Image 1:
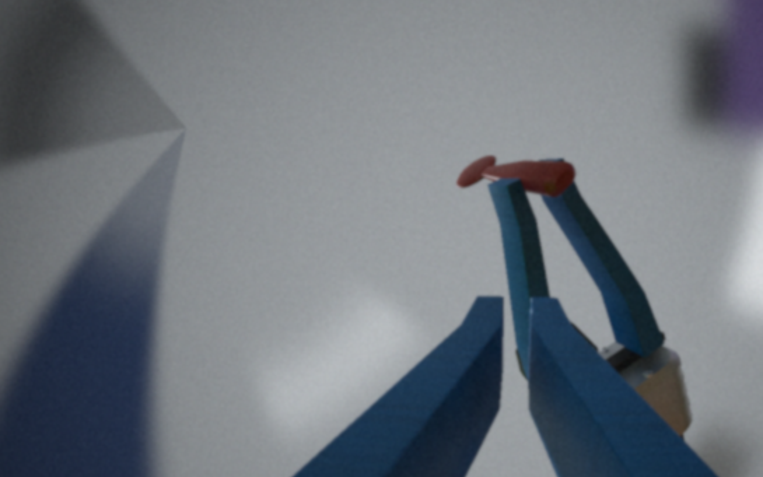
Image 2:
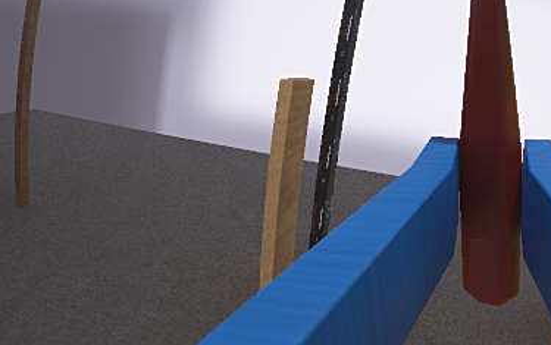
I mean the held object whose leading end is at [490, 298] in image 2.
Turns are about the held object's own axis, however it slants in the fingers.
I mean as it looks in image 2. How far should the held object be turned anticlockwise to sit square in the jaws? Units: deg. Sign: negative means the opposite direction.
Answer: 20
